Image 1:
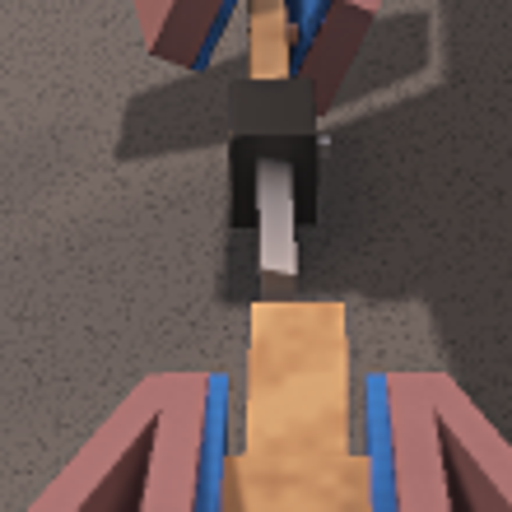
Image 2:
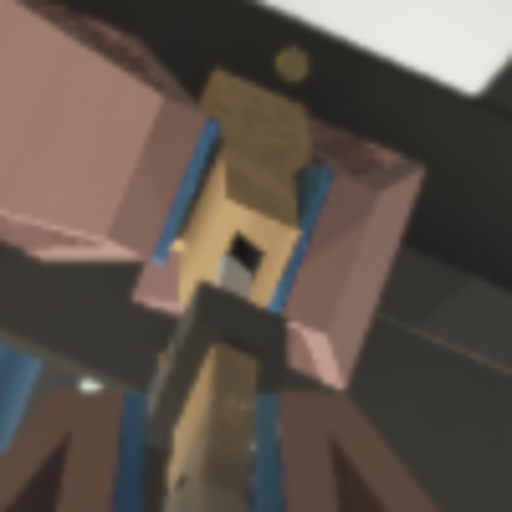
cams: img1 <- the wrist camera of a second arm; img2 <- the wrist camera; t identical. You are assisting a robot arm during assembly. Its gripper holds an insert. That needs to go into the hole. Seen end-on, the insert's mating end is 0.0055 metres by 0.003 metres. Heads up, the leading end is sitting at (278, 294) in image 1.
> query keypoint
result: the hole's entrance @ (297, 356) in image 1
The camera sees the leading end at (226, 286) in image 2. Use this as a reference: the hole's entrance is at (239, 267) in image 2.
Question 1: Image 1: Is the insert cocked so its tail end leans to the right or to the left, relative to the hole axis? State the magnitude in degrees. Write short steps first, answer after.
Leading end at (278, 294)
30 mm back along its center line: (270, 95)
If it were straight, that would be at (283, 94)
The difference has a component of 13.8 px to the left
At about 10.06 px/mm, that's 13.8 / 10.06 = 1.4 mm
Its tail end leans asin(1.4 / 30) = 3° that way, so its leading end points to the right
Final answer: 3 degrees left

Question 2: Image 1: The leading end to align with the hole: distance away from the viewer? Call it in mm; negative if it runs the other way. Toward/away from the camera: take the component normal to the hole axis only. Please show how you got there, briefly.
Image 1: leading end at (278, 294), hole at (297, 356)
Image 2: leading end at (226, 286), hole at (239, 267)
Let g be the gap along the axis, d the offset away from image 1's camera, and s the offset to the right in image 1
s ≈ -1.7 mm
In image 1 it looks 4.9 mm out along the axis: 0.63 g - 0.77 d - 0.01 s = 4.9
In image 2 it looks 1.5 mm out along the axis: 0.33 g - 0.85 d + 0.41 s = 1.5
Solving: g = 8.7 mm, d = 0.8 mm
Final answer: -0.8

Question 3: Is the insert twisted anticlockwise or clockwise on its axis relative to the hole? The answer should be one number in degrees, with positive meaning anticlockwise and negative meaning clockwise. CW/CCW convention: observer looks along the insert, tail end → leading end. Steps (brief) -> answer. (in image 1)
Across its leading end, its midline runs from (261, 294) to (295, 293)
Matched to the hole, that would run from (261, 294) to (295, 293)
So it's rolled about 0°
Final answer: 0
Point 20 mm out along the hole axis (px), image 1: (299, 203)
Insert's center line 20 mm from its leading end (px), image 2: (218, 375)
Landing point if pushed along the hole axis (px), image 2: (225, 252)
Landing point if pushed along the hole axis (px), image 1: (276, 364)

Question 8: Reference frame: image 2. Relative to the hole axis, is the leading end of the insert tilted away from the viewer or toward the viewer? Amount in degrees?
1 degree away

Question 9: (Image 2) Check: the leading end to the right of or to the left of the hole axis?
Left

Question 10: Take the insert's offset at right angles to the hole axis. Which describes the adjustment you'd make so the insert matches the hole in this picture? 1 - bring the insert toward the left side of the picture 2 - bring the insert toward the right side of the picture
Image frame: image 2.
2
